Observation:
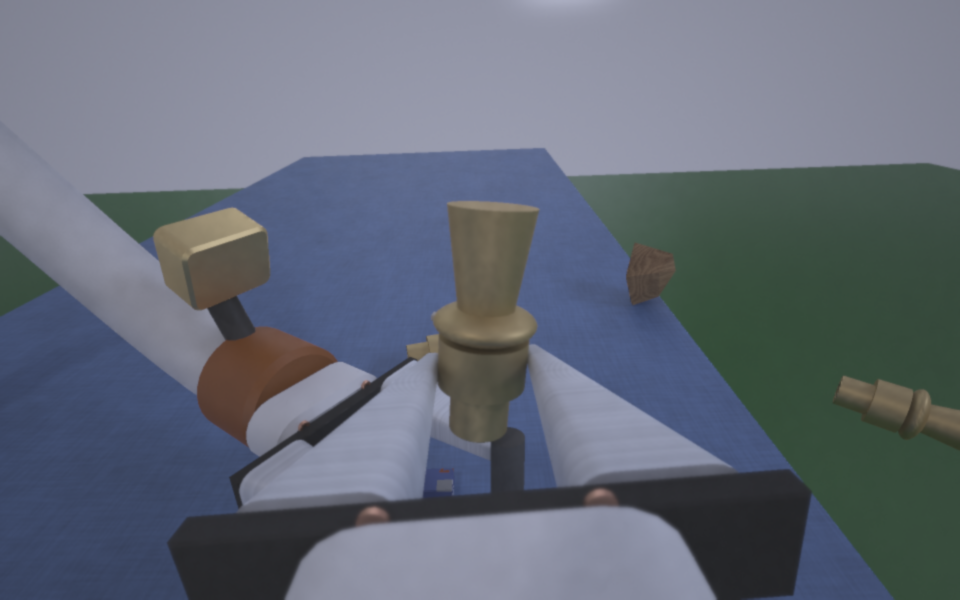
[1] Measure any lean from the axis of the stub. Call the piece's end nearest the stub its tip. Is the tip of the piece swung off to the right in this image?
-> No.
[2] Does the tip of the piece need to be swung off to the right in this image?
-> Yes.
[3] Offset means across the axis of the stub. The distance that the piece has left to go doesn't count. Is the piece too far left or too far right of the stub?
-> left
